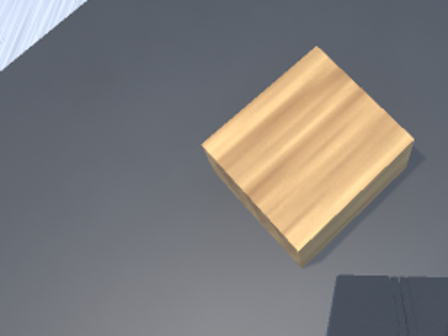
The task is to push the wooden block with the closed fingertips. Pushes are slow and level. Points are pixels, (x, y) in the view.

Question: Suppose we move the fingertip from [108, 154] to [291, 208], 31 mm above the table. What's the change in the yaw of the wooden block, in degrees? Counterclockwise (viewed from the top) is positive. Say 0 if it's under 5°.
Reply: 22
